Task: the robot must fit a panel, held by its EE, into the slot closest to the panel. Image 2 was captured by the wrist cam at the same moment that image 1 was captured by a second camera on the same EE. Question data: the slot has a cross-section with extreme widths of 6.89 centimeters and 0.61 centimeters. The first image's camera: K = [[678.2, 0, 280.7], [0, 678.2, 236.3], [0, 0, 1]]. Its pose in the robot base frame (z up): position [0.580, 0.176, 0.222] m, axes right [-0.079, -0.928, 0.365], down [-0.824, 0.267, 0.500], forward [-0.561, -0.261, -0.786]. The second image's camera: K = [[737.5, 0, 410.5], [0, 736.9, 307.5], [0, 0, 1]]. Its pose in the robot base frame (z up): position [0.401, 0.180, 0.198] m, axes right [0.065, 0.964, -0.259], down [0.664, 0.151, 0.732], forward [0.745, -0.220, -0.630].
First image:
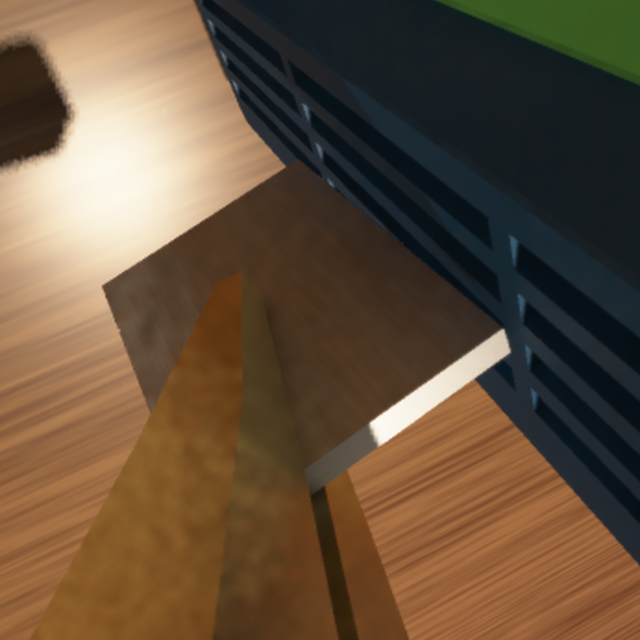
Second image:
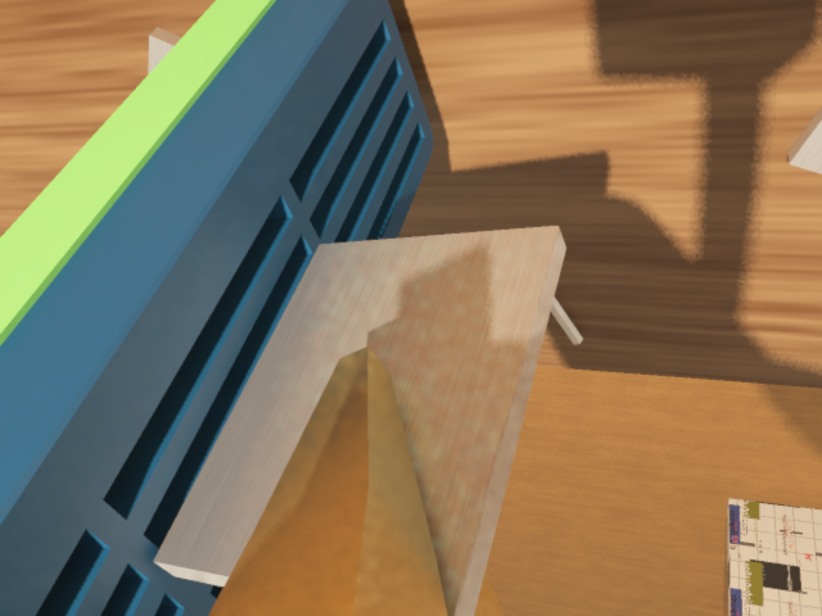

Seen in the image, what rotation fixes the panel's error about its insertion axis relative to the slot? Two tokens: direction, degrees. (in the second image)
clockwise 2.2
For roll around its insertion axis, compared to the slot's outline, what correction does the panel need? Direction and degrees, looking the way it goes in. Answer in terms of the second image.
Clockwise 2.2°
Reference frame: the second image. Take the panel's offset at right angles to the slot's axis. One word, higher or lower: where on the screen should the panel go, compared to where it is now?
higher
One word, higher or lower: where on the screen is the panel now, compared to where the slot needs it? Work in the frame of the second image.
lower
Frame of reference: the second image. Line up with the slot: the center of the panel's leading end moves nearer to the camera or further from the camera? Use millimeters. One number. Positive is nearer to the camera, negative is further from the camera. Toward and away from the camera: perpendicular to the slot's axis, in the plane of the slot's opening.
0
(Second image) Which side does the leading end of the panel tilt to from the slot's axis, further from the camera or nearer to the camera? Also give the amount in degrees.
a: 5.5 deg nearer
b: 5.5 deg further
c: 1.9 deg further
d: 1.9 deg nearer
b
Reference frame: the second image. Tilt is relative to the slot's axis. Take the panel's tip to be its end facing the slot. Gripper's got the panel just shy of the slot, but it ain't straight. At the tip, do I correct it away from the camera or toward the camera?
Toward
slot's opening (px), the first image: x=393, y=225
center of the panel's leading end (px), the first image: x=383, y=235
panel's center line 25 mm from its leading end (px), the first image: x=270, y=311
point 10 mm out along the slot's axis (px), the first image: x=347, y=250
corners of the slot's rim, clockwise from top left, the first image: x=315, y=141, x=505, y=324, x=509, y=351, x=322, y=163
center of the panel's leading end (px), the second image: x=255, y=388
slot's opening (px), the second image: x=242, y=370
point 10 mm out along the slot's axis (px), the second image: x=288, y=370
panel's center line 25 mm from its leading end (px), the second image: x=372, y=392
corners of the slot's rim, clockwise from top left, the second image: x=301, y=233, x=313, y=254, x=163, y=553, x=142, y=534
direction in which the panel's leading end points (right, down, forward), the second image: [-0.87, 0.02, 0.48]
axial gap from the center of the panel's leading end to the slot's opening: 3 mm
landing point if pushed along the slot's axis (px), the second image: x=240, y=387
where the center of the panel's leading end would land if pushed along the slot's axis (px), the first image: x=398, y=226
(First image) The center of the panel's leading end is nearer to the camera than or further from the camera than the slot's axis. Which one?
nearer
